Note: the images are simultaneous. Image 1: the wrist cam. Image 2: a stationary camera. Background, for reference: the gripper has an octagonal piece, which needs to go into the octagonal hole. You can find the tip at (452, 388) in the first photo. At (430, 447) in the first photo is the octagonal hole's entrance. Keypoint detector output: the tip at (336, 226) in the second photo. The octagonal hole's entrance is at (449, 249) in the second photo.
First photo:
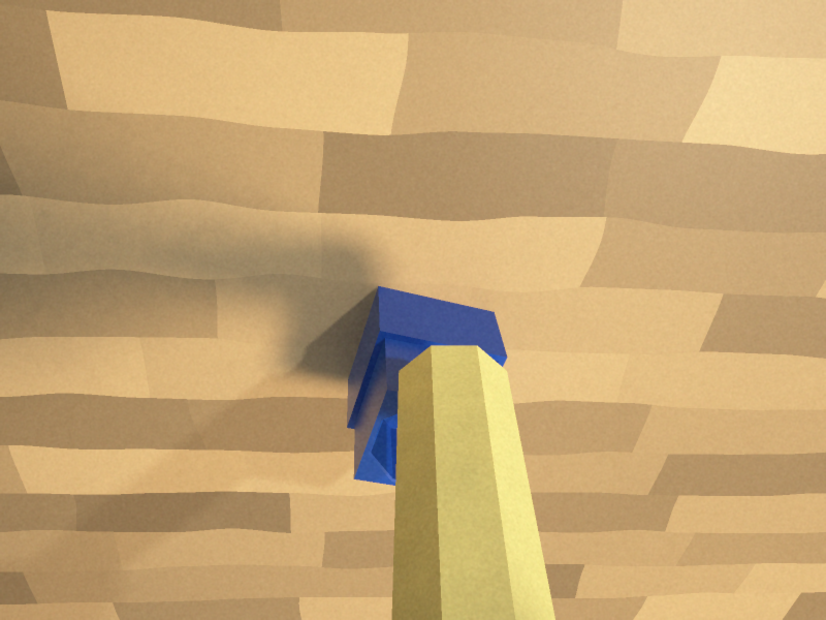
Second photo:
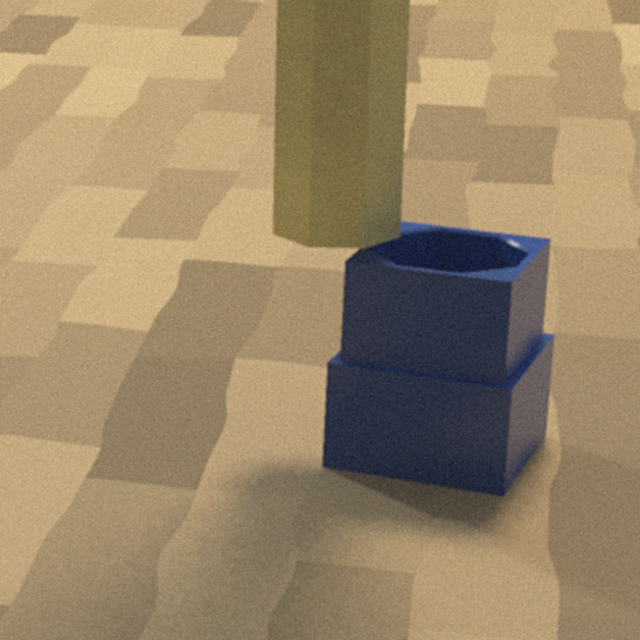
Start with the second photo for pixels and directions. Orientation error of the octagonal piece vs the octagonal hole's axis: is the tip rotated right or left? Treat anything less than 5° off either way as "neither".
neither

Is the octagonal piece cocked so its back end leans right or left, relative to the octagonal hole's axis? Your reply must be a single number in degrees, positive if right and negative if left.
-1.0

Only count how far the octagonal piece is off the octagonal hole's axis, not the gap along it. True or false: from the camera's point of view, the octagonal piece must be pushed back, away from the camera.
False

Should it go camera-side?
Yes.

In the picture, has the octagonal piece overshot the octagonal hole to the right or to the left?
It has overshot to the left.

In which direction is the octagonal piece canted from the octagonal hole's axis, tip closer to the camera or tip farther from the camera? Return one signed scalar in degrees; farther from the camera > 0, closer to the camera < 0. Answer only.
3.6
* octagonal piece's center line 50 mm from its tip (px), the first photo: (466, 573)
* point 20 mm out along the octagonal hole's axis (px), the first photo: (437, 509)
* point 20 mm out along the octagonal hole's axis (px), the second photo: (456, 153)
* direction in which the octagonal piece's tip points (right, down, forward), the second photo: [0.03, 0.92, 0.39]
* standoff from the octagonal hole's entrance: 0.0026 m
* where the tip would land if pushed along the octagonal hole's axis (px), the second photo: (335, 238)
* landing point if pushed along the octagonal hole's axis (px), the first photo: (450, 381)
